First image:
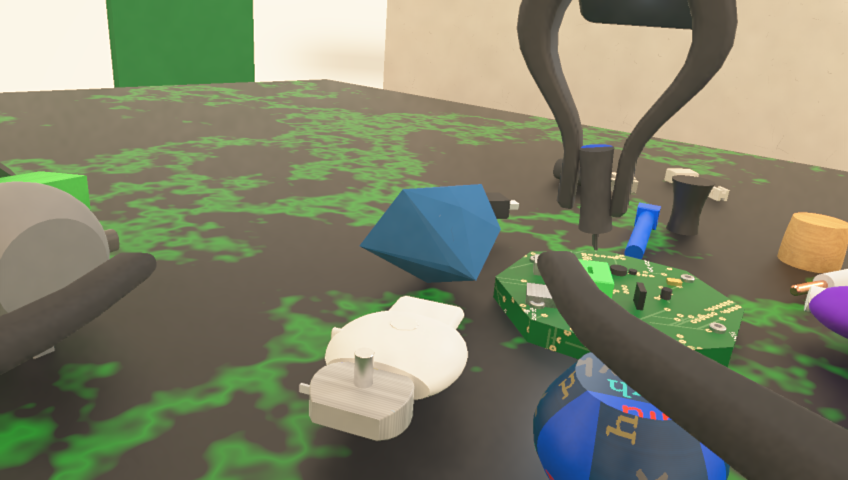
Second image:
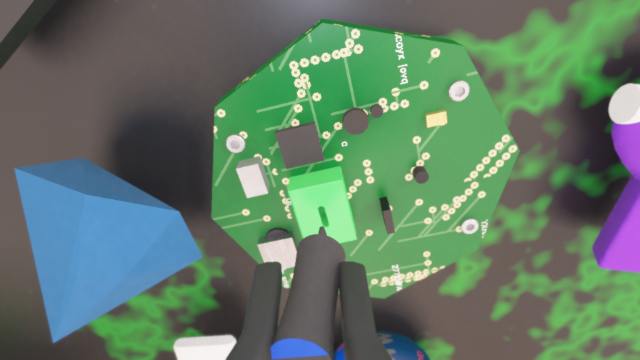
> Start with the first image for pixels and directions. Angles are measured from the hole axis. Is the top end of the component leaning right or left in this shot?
Left.

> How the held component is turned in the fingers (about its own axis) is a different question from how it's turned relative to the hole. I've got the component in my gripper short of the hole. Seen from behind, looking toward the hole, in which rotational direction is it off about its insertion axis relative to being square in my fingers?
Counter-clockwise
